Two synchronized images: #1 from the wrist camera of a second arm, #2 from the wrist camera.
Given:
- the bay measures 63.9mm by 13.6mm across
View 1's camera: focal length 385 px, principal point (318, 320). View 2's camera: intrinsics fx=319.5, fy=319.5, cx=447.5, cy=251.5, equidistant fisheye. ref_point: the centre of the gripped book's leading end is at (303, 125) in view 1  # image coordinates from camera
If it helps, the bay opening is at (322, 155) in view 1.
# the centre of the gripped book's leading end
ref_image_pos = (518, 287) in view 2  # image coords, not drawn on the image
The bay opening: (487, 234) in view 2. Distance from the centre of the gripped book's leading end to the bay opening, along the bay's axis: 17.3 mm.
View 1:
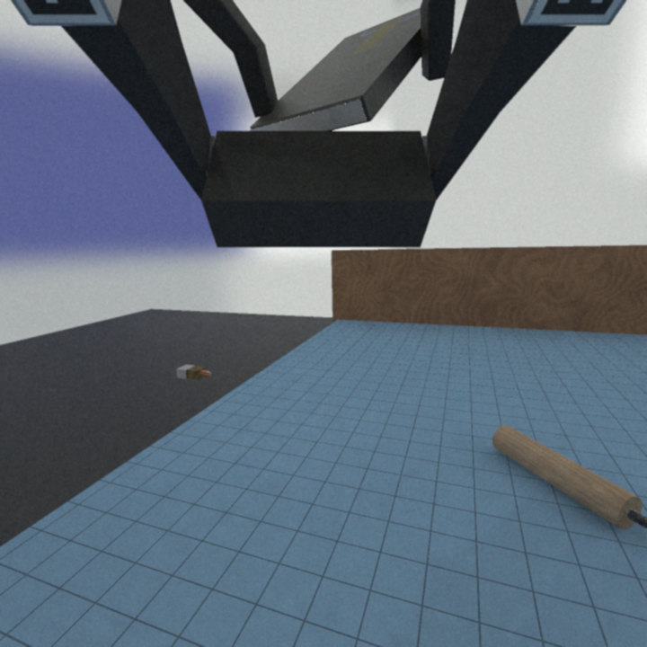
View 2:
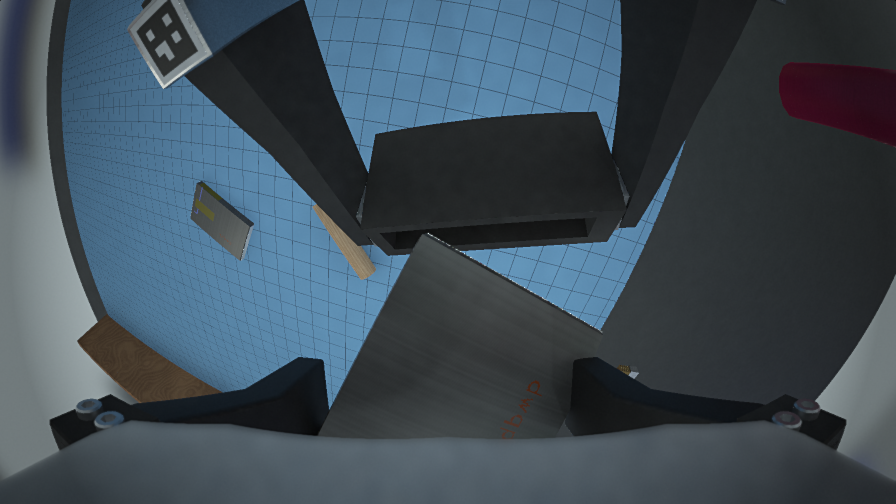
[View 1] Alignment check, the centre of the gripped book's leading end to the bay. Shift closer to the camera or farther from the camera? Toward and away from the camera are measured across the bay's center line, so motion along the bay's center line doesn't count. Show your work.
View 1: tip at (303, 125), bay at (322, 155)
View 2: tip at (518, 287), bay at (487, 234)
Let g be the gap along the axis, d the offset away from view 1's camera, and s the offset to the right in view 1
s ≈ -8.1 mm
In view 1 it looks 11.4 mm out along the axis: 0.59 g - 0.81 d - 0.03 s = 11.4
In view 2 it looks 14.9 mm out along the axis: 0.91 g + 0.41 d + 0.04 s = 14.9
Solving: g = 17.3 mm, d = -1.2 mm
So: farther
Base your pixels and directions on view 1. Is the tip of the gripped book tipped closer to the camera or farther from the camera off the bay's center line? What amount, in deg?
1° closer
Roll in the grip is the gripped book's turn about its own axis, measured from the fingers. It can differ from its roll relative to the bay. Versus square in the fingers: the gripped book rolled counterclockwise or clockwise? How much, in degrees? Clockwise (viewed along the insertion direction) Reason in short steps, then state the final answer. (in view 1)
Across its tip, its midline runs from (299, 116) to (307, 134)
Square in the fingers, that would run from (301, 116) to (305, 135)
So it's rolled about 14° clockwise
So: 14° clockwise
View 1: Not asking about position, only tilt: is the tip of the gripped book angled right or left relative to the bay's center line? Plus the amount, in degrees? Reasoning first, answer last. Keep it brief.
Tip at (303, 125)
50 mm back along its center line: (353, 73)
If it were straight, that would be at (305, 63)
The difference has a component of 47.4 px right
At about 2.06 px/mm, that's 47.4 / 2.06 = 23.0 mm
Its rear end leans asin(23.0 / 50) = 27° that way, so its tip points left
So: 27° left
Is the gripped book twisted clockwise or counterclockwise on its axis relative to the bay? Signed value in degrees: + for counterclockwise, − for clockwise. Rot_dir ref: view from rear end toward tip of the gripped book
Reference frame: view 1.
-27
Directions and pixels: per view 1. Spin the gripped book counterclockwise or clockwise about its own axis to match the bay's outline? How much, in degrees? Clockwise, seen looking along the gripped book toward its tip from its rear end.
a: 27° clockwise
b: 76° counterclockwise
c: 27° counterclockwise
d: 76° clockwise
c
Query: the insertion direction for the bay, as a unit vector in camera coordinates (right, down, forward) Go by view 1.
[0.00, 0.86, -0.51]
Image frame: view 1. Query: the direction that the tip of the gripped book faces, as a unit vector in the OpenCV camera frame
[-0.46, 0.75, -0.48]
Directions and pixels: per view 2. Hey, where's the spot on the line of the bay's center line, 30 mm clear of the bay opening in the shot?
(490, 335)
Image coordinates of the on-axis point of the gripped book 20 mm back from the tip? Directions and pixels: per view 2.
(486, 353)
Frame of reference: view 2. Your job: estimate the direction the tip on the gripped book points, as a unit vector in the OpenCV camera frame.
[0.45, -0.87, 0.21]
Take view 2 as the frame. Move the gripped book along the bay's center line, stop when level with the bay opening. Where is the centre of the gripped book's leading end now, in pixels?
(514, 230)
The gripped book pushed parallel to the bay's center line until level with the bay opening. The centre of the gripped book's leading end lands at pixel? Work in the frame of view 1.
(302, 152)
